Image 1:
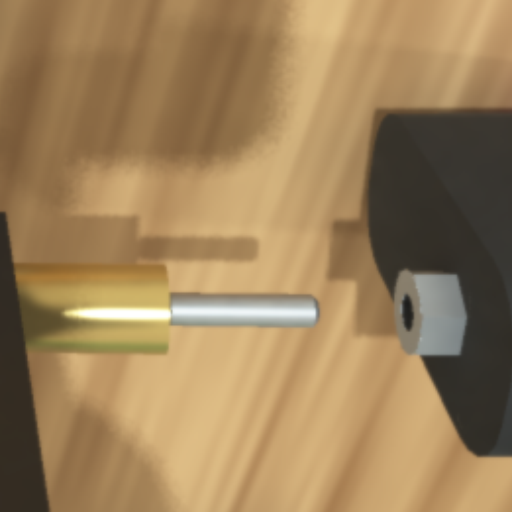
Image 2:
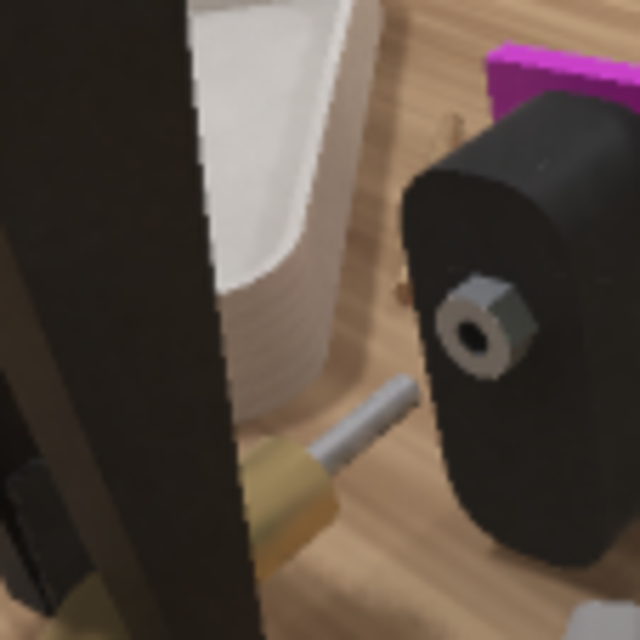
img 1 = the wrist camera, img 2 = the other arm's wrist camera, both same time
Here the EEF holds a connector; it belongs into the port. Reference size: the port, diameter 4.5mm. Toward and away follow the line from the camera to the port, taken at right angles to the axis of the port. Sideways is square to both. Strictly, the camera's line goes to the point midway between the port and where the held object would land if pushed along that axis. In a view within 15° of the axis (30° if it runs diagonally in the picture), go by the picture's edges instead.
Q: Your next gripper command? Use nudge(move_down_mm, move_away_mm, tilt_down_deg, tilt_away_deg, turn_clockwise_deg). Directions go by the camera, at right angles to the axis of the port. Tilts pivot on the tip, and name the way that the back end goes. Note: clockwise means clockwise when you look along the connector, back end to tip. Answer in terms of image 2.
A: nudge(0.0, -0.1, 0, 0, 0)

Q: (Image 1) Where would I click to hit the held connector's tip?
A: [316, 310]

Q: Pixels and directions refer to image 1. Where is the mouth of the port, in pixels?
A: [407, 312]

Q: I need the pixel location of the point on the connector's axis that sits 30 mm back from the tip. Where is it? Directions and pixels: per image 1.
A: [65, 307]

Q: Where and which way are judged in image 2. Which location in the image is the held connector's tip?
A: [410, 387]

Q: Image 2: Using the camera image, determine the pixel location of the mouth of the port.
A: [472, 337]

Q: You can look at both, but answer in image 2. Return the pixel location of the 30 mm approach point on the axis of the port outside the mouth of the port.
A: [289, 487]

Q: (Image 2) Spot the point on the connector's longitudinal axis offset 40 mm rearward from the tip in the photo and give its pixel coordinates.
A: [140, 610]

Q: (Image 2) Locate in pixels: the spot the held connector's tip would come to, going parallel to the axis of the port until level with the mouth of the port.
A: [472, 337]

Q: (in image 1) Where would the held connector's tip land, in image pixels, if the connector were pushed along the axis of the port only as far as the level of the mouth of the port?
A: [407, 311]
